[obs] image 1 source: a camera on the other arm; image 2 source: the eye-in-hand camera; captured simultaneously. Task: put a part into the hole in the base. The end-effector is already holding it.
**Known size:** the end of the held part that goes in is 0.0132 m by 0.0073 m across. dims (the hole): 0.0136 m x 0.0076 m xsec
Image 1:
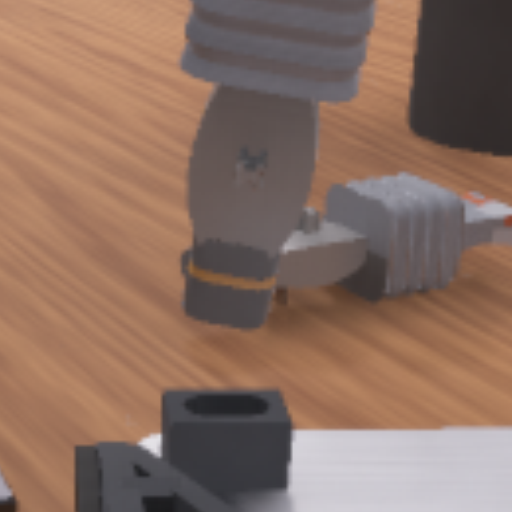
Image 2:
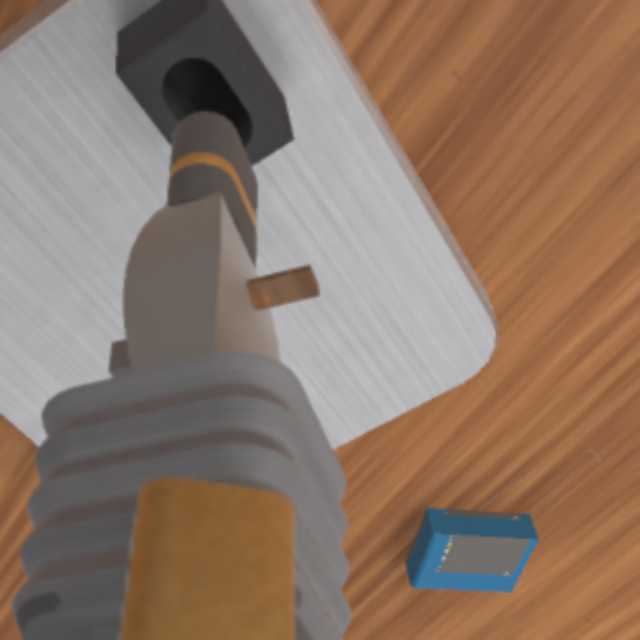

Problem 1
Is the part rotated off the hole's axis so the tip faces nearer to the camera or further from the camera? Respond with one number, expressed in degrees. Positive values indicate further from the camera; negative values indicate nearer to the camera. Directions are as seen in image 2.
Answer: -9

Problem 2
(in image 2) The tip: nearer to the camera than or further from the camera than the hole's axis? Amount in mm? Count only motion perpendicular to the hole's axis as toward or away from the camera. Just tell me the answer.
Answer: 1.5 mm nearer

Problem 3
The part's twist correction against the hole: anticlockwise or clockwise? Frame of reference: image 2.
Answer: The twist correction is anticlockwise.

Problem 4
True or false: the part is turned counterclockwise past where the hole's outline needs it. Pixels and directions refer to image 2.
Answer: False

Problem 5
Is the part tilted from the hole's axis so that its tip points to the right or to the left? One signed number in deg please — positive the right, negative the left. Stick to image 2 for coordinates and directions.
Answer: +6

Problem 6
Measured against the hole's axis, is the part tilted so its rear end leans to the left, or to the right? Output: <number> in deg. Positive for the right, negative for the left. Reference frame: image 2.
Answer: -6
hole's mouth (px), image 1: (226, 405)
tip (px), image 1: (223, 314)
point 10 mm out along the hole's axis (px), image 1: (230, 346)
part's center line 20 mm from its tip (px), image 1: (246, 197)
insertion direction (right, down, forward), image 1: [-0.01, 0.88, 0.47]
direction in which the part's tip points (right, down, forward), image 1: [-0.11, 0.79, 0.61]
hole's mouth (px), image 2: (208, 109)
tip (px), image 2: (216, 160)
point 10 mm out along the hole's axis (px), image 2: (212, 150)
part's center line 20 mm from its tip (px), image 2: (209, 289)
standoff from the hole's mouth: 15.1 mm
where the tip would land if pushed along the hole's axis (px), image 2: (208, 97)
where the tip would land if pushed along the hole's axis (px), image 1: (218, 402)

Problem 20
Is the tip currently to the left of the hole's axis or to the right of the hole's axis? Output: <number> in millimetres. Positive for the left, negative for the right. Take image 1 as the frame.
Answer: +1.3

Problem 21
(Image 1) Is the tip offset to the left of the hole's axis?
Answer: yes

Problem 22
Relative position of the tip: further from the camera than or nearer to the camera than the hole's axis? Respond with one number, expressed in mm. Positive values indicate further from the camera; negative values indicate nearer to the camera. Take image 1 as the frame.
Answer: +0.7

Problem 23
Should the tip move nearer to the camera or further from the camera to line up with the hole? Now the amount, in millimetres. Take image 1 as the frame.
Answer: 0.7 mm nearer
